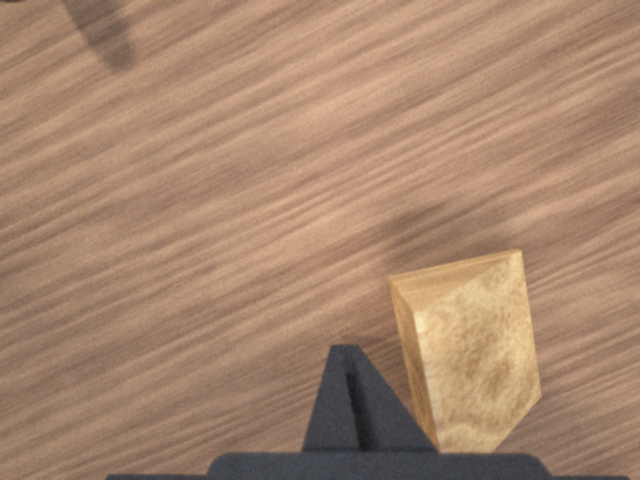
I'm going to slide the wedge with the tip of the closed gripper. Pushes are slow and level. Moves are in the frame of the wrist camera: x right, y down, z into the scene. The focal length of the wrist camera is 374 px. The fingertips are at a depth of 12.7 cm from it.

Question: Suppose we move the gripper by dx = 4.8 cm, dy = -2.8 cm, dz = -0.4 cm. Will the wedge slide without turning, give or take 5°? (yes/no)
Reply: no

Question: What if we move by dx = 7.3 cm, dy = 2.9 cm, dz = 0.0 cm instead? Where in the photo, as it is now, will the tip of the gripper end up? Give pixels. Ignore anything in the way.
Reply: [558, 446]
